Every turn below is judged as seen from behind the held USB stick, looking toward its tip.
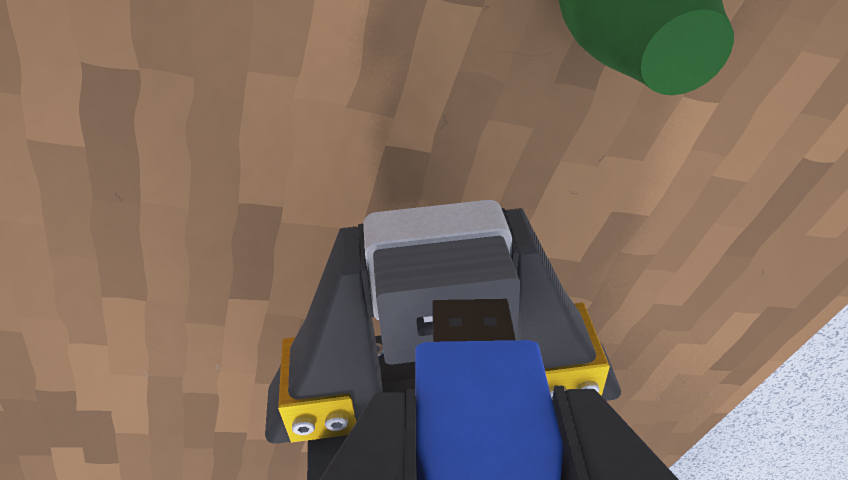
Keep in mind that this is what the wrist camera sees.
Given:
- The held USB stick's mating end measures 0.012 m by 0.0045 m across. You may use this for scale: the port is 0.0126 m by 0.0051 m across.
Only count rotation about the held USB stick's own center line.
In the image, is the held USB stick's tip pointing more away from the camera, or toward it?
Away
